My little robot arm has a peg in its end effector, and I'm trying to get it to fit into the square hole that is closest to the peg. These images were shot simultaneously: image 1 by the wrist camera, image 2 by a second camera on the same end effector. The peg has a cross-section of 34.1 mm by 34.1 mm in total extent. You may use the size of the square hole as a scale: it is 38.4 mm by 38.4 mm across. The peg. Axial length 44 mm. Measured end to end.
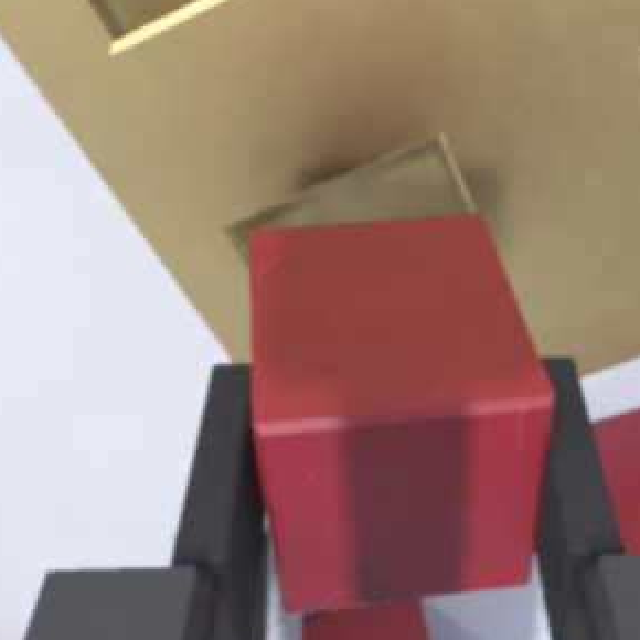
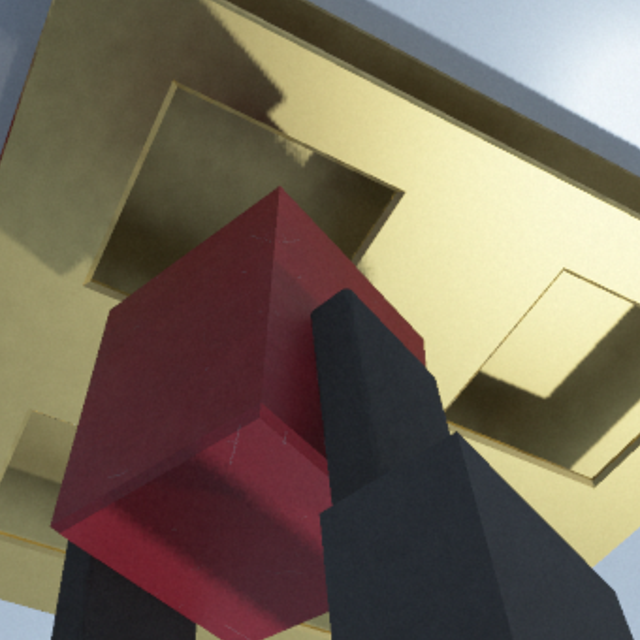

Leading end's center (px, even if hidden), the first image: [369, 313]
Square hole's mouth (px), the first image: [378, 274]
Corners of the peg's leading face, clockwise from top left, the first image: [255, 232], [473, 215], [466, 382], [278, 400]
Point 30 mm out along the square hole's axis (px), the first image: [386, 381]
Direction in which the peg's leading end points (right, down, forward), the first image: [-0.14, -0.66, 0.74]
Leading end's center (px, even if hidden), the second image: [267, 320]
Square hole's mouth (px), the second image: [237, 240]
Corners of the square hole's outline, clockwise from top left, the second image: [176, 89], [397, 194], [286, 362], [89, 283]
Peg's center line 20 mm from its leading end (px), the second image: [259, 411]
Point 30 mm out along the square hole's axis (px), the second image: [233, 352]
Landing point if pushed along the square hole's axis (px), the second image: [267, 253]
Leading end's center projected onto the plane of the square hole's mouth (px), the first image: [366, 250]

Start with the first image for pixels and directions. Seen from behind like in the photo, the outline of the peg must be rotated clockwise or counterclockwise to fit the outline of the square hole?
counterclockwise

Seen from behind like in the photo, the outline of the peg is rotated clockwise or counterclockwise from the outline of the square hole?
clockwise

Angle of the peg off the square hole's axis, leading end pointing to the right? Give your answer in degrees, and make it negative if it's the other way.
-4.3

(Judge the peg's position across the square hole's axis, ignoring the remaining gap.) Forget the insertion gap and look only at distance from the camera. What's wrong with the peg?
Too close to the camera.

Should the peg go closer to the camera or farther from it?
Farther

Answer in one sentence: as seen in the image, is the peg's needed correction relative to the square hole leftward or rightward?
Its needed correction is rightward.

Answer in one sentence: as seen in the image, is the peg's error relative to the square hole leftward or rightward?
Its error is leftward.

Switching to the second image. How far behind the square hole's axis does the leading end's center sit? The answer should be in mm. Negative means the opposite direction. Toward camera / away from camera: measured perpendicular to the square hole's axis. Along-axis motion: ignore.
2

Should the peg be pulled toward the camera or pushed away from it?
pulled
